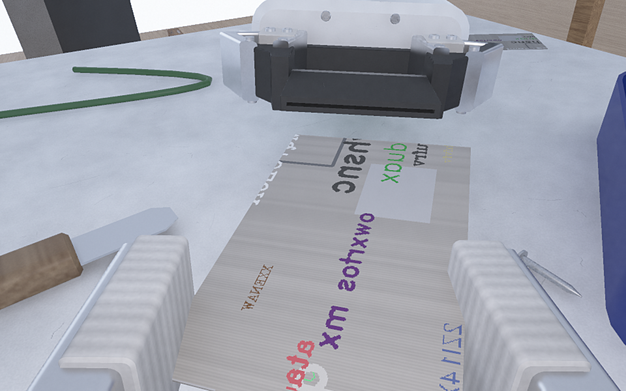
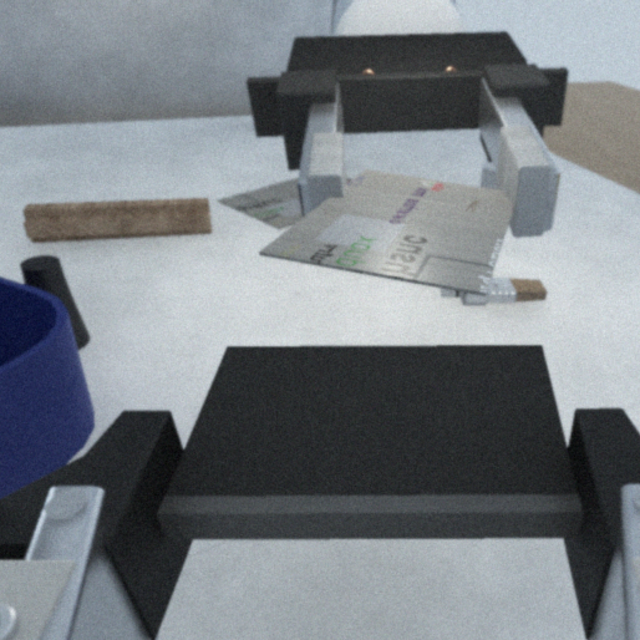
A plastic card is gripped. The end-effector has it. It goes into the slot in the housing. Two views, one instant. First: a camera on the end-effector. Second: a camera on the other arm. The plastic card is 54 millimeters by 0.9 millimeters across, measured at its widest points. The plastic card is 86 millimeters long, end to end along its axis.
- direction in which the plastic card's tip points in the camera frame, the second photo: [-0.21, 0.46, -0.87]
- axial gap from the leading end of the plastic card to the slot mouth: 30.4 mm
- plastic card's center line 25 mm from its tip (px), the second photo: (396, 238)
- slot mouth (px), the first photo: (359, 107)
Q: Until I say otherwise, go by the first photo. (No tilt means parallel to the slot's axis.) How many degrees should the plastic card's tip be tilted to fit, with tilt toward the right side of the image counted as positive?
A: -13.5°
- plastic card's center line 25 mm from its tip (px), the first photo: (362, 189)
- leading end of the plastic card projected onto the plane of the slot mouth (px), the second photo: (357, 356)
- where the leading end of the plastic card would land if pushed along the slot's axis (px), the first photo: (374, 108)
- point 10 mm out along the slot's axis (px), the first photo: (360, 117)
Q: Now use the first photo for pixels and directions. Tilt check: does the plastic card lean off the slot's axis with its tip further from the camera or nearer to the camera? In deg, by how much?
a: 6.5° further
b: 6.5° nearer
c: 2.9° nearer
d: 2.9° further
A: b
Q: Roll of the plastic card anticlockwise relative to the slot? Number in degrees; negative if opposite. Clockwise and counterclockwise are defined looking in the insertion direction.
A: 5.2
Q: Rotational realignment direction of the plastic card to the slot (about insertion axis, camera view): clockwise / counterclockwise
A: clockwise
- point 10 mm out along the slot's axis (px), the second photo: (387, 325)
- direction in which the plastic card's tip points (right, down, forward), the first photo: [0.28, -0.60, 0.75]
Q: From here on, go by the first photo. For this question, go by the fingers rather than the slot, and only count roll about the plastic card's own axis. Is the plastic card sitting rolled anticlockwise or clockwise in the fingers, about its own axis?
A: anticlockwise
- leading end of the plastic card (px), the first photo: (378, 141)
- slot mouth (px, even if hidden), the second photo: (385, 356)
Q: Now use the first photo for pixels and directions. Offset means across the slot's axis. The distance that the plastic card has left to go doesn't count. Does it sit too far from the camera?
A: Yes.
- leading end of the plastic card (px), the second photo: (369, 273)
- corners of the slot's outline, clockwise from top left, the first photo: (288, 102), (432, 109), (431, 113), (288, 105)
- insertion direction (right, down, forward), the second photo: [0.00, 0.59, -0.80]
